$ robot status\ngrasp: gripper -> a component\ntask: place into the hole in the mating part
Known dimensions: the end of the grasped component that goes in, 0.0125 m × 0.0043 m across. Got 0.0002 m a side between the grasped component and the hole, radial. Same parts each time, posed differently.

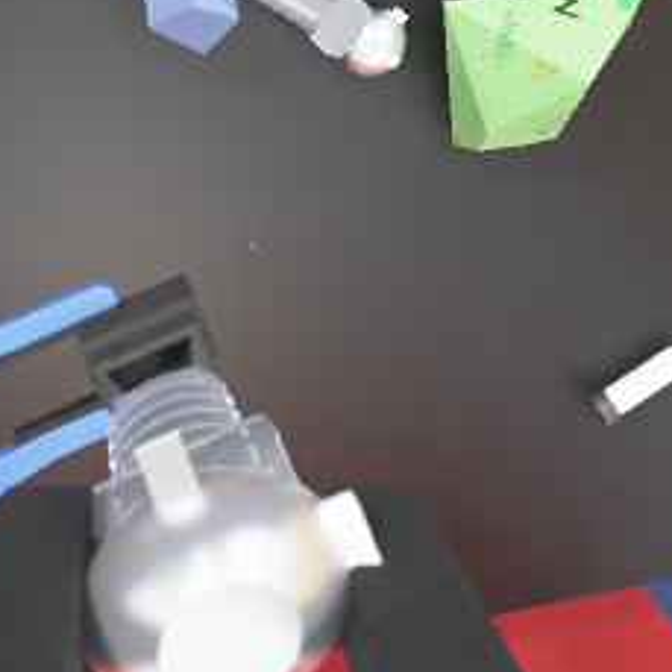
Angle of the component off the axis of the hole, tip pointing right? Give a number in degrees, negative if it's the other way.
0

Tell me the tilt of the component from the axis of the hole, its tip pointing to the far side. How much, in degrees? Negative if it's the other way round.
0

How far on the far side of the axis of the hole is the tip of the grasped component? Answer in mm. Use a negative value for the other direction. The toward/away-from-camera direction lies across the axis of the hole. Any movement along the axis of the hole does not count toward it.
-0.1

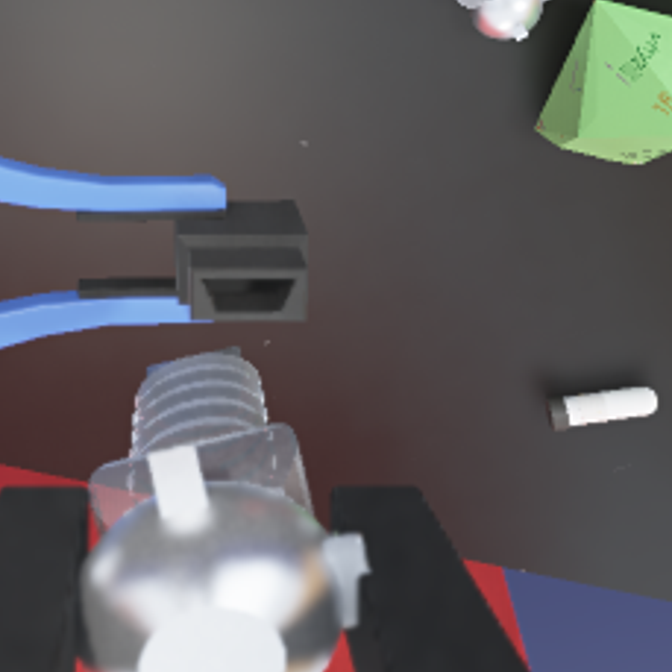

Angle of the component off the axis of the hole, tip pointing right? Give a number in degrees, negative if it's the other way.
0

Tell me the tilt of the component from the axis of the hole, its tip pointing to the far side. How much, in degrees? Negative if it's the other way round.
+6

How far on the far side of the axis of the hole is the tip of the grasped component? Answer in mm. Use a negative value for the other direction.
+5.6

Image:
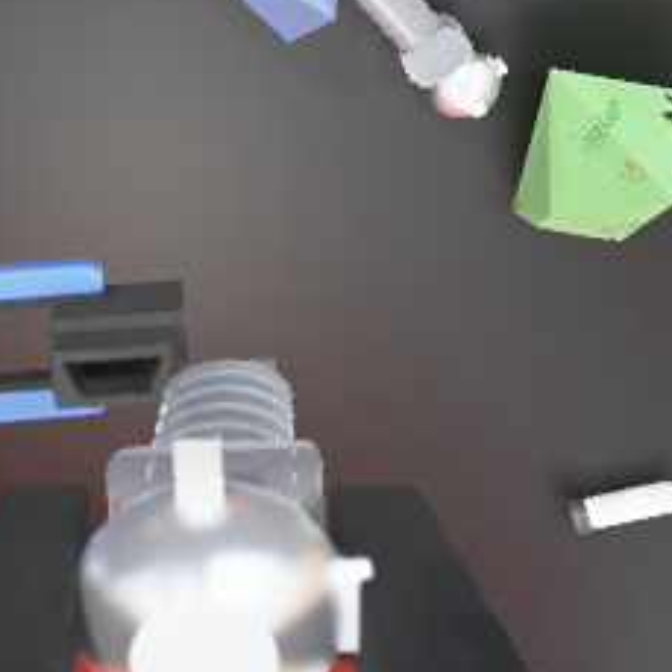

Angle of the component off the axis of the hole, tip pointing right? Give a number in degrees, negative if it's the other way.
+4

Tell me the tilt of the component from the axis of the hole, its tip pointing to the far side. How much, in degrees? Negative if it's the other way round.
+1

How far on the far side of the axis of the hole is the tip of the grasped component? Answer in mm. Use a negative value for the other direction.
-0.9

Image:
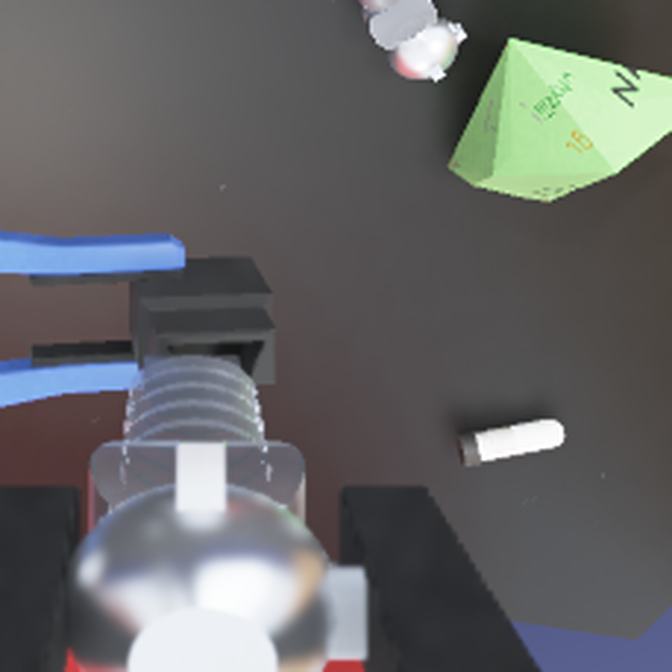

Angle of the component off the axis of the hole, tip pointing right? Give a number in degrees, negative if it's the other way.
+5

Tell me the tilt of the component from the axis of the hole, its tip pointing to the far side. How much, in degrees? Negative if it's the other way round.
+6

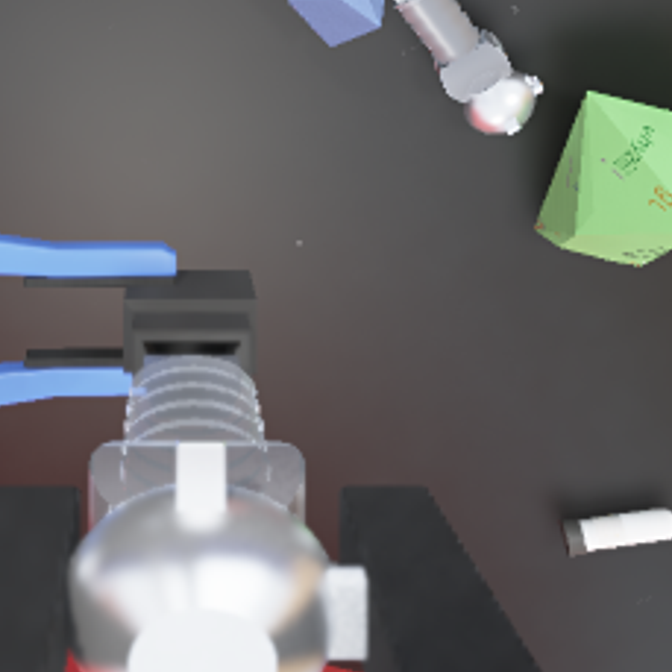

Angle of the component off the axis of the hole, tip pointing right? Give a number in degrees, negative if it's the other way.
0

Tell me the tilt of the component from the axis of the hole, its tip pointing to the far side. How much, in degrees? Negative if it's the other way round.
0

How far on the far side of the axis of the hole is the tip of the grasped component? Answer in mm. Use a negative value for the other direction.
0.0

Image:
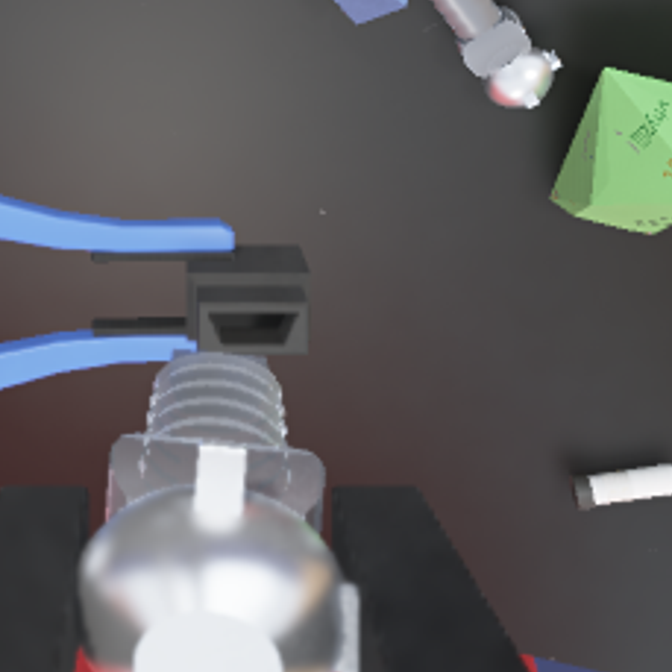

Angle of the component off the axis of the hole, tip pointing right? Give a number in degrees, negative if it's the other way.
+2

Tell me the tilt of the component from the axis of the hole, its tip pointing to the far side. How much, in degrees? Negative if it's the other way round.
+2

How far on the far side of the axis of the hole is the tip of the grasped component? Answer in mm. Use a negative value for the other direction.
-1.6

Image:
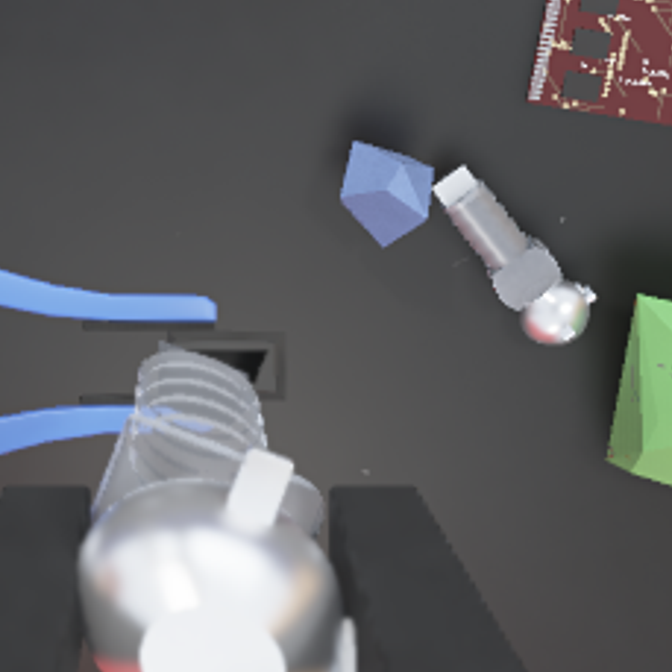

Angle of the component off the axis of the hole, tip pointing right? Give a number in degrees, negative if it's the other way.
-4

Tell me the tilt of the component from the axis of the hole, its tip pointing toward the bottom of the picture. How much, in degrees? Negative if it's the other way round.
-17

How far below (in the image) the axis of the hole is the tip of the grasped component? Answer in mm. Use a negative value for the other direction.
-0.1

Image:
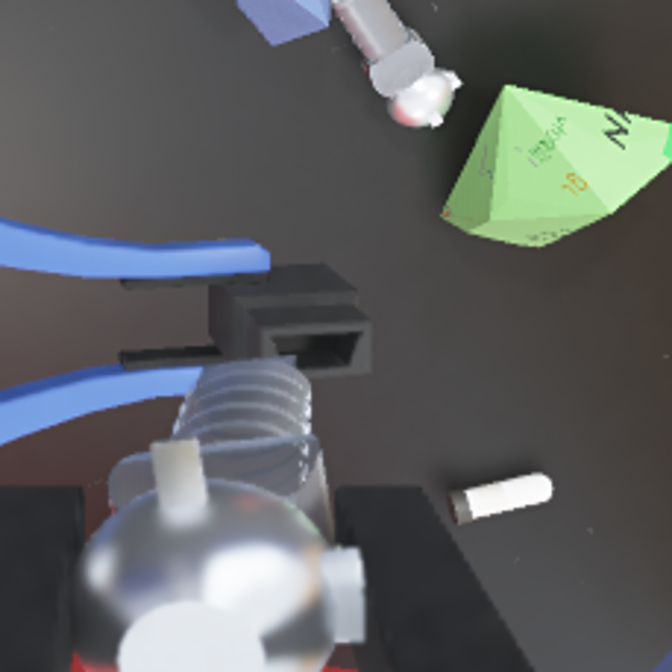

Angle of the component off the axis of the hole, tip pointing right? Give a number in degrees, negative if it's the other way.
+18

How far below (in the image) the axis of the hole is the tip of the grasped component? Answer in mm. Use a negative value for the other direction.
+0.2
